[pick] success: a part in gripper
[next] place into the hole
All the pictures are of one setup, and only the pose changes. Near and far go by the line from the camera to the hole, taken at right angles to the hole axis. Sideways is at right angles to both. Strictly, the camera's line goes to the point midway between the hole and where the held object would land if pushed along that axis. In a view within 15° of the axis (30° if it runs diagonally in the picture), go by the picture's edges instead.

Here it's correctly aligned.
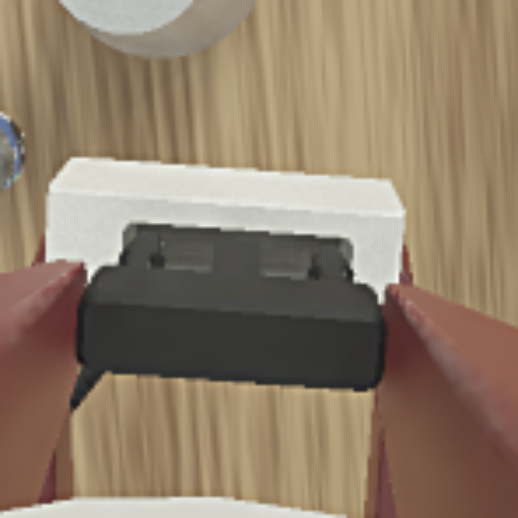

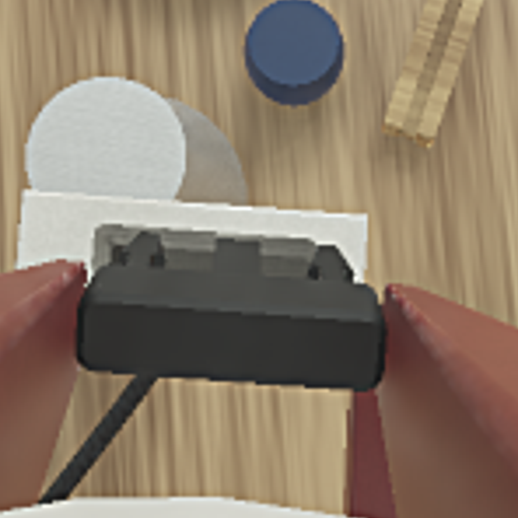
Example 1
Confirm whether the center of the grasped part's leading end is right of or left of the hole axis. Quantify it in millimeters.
right, 5 mm
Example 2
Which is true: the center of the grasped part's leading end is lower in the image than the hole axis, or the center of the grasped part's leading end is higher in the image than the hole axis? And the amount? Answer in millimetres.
lower, 1 mm
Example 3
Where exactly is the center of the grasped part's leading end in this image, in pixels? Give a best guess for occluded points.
(236, 261)
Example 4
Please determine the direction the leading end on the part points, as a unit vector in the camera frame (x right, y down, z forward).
[0.01, -0.18, 0.98]

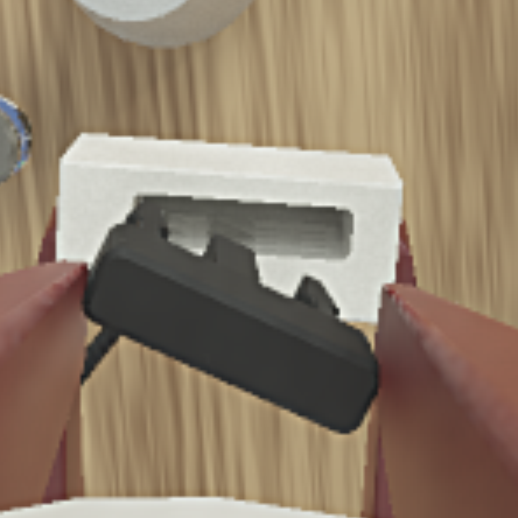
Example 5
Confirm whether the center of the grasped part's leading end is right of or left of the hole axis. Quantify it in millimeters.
left, 2 mm
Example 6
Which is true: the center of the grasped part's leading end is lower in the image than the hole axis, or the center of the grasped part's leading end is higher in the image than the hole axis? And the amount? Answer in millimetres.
lower, 2 mm
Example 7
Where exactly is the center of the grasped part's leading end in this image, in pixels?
(223, 261)
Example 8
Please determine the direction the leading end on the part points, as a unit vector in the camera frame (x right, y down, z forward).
[-0.04, -0.18, 0.98]

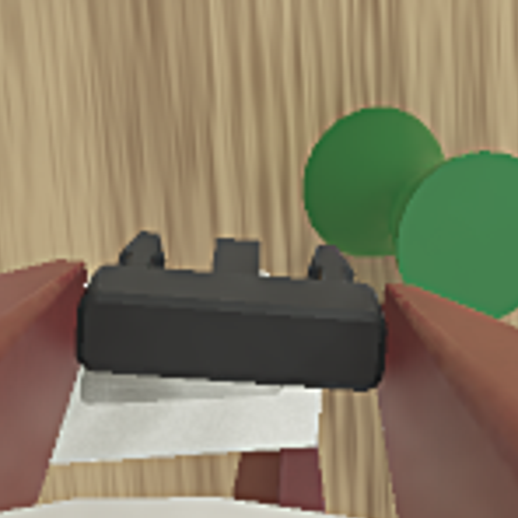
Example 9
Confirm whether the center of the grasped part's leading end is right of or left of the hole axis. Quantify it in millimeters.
right, 3 mm
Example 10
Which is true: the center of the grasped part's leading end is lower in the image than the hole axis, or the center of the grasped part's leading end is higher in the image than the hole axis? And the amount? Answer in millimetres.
higher, 22 mm
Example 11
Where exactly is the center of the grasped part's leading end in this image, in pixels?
(236, 261)
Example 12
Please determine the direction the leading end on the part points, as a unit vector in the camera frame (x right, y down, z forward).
[0.01, -0.18, 0.98]

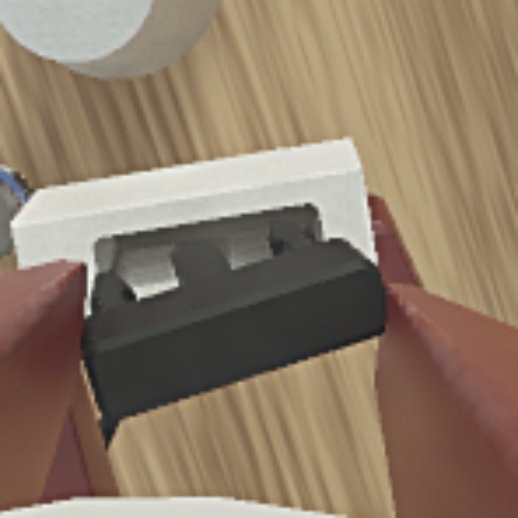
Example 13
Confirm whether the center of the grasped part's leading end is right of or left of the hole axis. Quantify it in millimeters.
left, 2 mm
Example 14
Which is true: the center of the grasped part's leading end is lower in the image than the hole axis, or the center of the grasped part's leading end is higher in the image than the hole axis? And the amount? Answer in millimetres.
lower, 2 mm
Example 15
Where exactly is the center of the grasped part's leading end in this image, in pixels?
(196, 266)
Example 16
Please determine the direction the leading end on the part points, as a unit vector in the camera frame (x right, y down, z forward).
[-0.15, -0.16, 0.98]

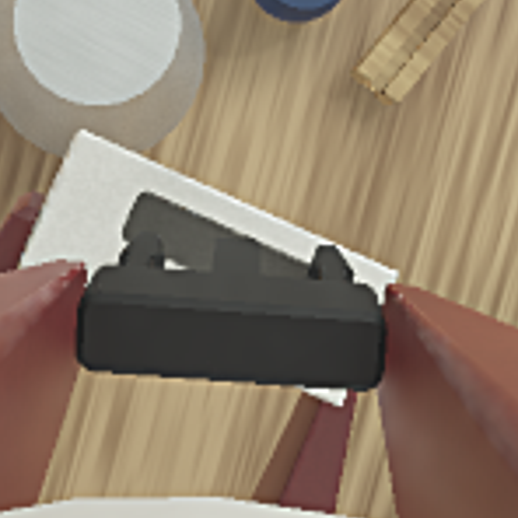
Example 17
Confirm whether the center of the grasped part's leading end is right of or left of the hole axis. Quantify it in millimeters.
0 mm
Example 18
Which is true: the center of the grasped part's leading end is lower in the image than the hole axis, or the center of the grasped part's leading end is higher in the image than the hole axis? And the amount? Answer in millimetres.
0 mm
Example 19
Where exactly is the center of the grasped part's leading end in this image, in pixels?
(236, 261)
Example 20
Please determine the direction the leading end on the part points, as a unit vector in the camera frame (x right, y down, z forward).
[0.01, -0.18, 0.98]

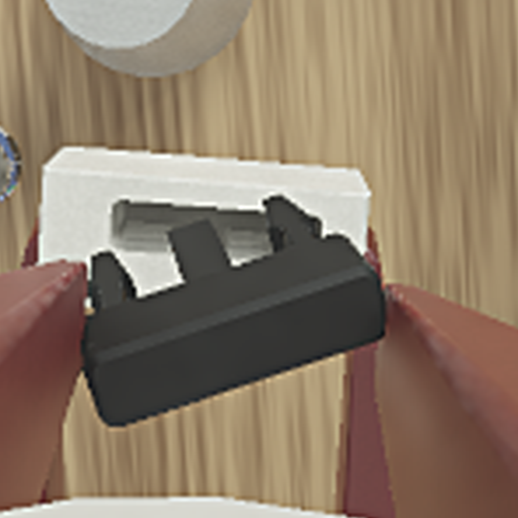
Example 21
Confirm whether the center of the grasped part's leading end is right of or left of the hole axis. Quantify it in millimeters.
left, 3 mm
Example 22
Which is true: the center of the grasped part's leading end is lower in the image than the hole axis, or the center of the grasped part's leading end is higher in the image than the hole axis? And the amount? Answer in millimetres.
higher, 2 mm
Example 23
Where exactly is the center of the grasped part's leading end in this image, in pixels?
(193, 245)
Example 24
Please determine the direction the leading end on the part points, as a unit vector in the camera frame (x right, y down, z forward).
[-0.16, -0.25, 0.96]

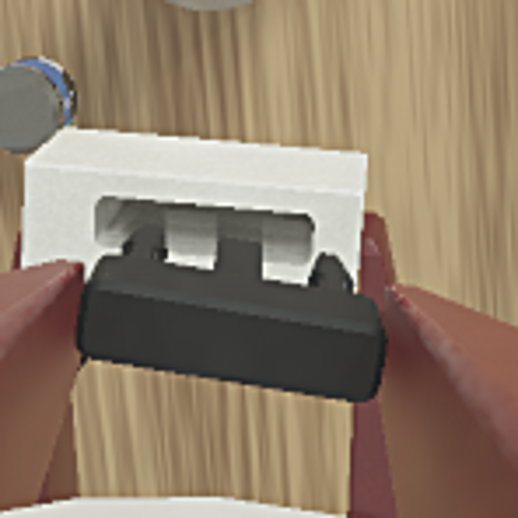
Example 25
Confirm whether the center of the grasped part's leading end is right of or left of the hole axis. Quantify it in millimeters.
right, 6 mm
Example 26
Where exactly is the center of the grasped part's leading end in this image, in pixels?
(236, 261)
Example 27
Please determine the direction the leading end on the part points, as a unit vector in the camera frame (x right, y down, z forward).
[0.01, -0.18, 0.98]
